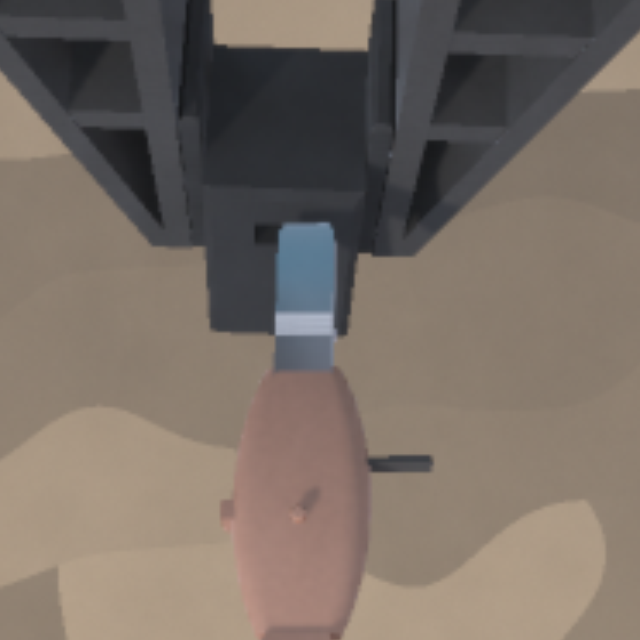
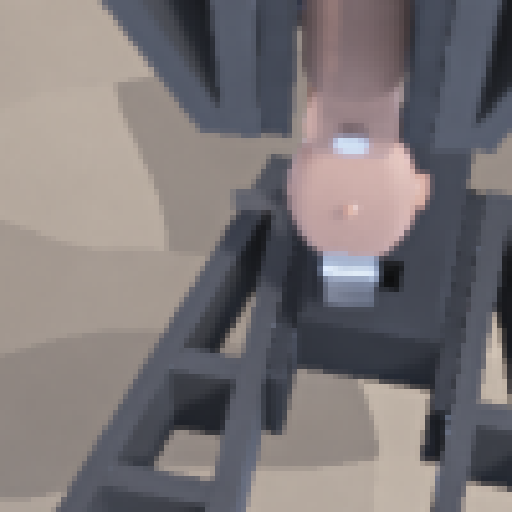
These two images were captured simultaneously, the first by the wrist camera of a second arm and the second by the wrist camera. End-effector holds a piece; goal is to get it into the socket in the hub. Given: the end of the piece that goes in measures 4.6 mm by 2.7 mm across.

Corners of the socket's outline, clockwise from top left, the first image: [255, 223], [313, 226], [311, 246], [255, 243]
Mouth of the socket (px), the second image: [376, 272]
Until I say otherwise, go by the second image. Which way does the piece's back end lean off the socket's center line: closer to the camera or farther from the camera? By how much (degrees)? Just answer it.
0°
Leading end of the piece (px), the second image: [349, 296]
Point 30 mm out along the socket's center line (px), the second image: [389, 145]
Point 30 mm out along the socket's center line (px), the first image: [267, 551]
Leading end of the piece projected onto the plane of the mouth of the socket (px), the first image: [308, 212]
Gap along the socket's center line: 1.9 mm
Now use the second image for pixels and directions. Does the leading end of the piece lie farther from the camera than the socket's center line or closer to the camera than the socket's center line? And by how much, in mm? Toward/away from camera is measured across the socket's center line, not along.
3.3 mm closer
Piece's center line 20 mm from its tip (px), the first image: [302, 439]
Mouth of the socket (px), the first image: [283, 235]
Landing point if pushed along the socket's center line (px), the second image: [349, 303]
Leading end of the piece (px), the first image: [307, 230]
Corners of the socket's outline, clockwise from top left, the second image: [353, 253], [405, 262], [400, 292], [347, 282]
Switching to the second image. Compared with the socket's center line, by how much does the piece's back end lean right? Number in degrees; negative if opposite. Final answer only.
-1
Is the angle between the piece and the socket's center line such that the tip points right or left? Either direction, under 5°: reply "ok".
ok
